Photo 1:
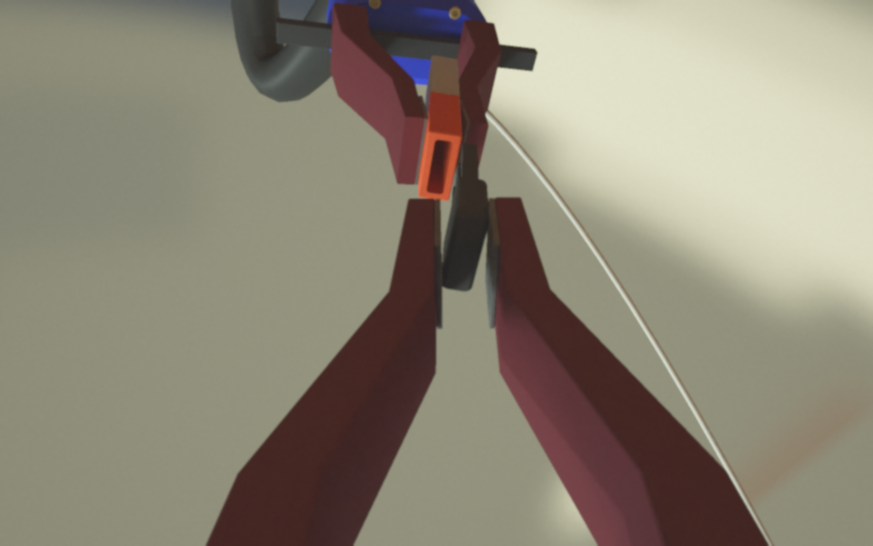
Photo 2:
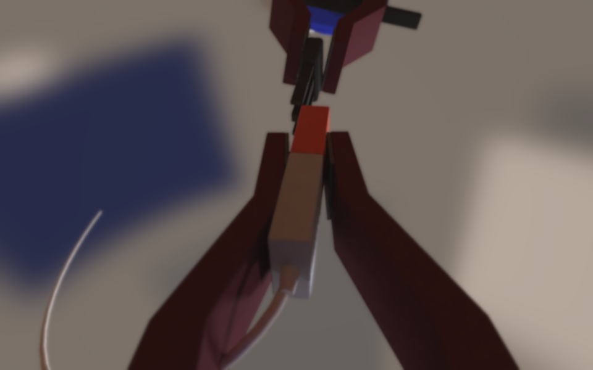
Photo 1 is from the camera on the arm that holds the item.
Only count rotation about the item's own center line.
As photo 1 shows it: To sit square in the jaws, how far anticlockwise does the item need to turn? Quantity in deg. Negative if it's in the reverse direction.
11
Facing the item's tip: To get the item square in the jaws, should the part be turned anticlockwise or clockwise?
clockwise
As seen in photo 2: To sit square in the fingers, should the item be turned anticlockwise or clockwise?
clockwise
